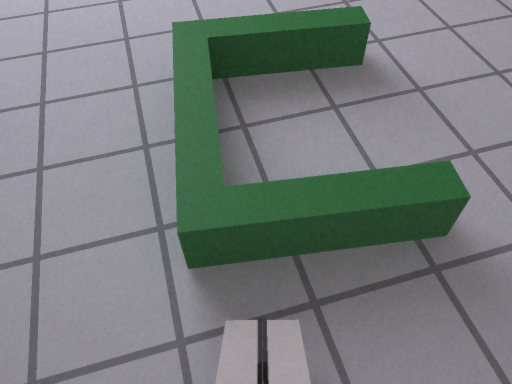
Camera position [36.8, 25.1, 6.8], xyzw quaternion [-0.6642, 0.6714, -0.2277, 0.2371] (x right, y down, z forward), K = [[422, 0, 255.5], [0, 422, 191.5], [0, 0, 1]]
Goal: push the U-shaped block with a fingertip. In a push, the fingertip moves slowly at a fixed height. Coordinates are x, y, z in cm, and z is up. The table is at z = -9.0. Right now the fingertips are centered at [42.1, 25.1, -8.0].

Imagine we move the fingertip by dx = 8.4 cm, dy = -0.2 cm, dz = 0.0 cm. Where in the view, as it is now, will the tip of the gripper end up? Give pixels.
[263, 159]

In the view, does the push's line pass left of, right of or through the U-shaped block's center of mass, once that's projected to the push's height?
Through it

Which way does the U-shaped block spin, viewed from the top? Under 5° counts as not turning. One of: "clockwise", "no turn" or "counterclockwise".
no turn
